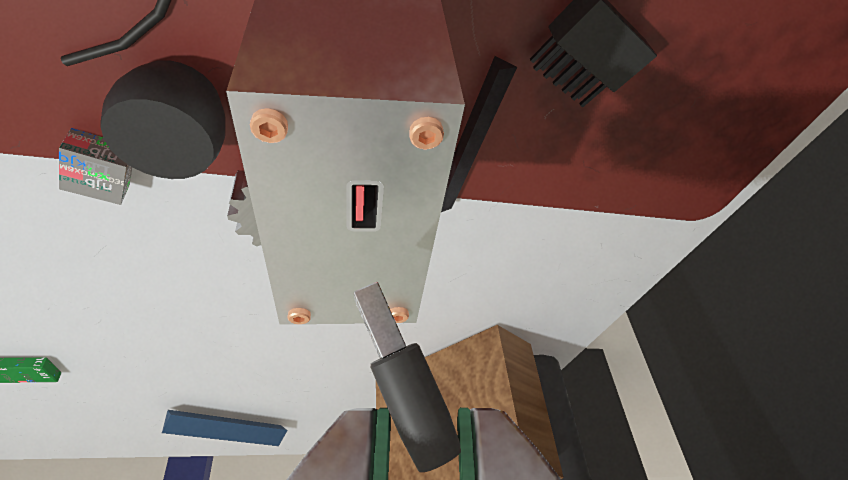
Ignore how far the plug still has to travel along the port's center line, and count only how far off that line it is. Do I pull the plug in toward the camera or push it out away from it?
Pull it in toward the camera, 4 mm.
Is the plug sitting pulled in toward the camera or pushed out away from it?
Pushed out away from the camera, 4 mm.
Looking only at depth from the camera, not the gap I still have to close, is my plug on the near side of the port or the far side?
It's on the far side.
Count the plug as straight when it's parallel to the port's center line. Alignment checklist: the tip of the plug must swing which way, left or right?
right
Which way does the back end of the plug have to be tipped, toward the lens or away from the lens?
Toward the lens
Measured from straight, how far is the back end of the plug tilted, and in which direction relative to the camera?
26°, away from the camera
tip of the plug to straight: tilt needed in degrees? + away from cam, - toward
+26°
